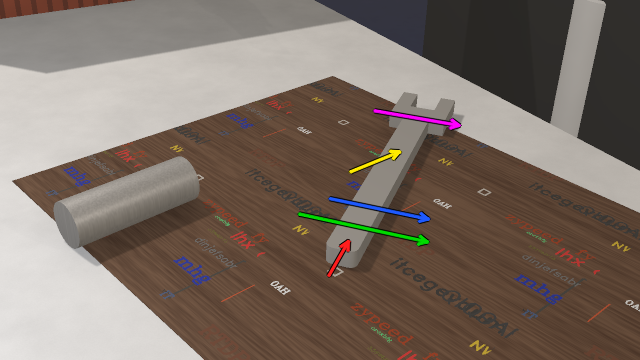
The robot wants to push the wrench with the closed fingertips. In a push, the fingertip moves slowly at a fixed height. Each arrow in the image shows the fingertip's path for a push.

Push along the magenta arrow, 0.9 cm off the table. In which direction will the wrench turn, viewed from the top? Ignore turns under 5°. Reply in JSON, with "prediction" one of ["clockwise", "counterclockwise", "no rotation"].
{"prediction": "clockwise"}
